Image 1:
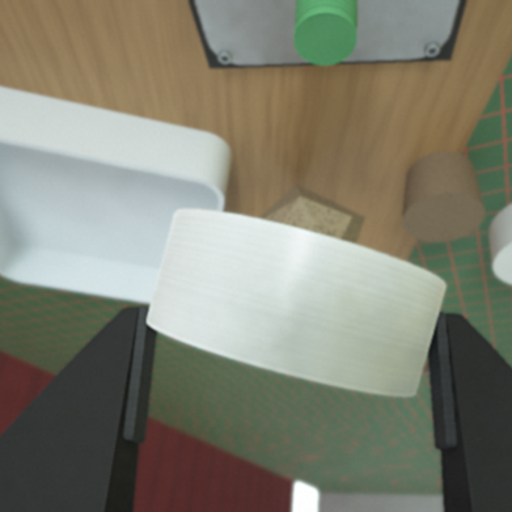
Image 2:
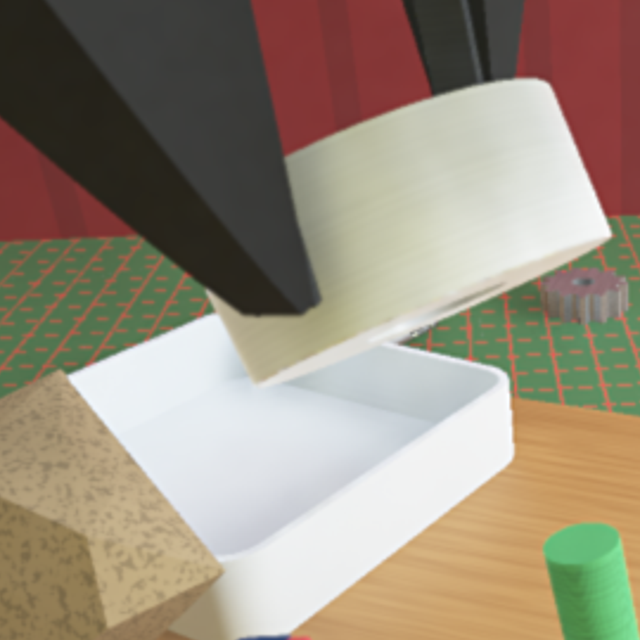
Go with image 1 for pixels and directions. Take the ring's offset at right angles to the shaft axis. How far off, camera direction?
15.4 mm too far from the camera.

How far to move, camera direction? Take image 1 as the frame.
15.4 mm toward the camera.

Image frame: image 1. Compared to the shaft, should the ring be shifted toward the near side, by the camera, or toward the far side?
Toward the near side, 15.4 mm.

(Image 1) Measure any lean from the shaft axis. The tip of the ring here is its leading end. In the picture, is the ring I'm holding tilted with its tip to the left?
No

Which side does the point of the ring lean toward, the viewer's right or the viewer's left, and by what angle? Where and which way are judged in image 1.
The viewer's right, 12°

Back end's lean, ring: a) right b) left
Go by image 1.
b

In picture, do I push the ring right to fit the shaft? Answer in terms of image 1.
Yes

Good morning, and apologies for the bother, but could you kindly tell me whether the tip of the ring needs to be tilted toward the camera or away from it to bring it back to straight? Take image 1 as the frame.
Away
